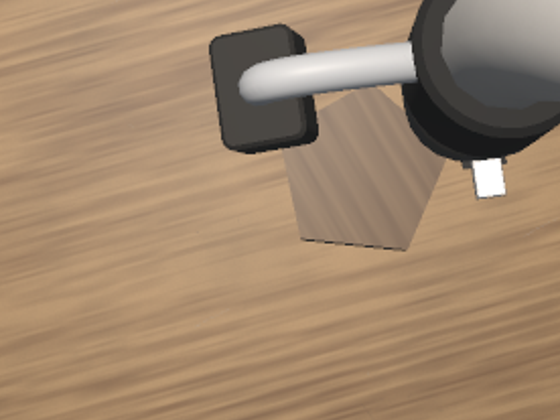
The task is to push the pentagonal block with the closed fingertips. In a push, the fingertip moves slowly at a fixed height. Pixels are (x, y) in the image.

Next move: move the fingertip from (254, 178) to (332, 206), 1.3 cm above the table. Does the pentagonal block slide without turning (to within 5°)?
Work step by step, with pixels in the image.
In the image, it goes mostly right.
The center of mass is at (360, 172).
The push's line passes below the center of mass.
Pushing right, below the center of mass, turns it counterclockwise.
Answer: No.
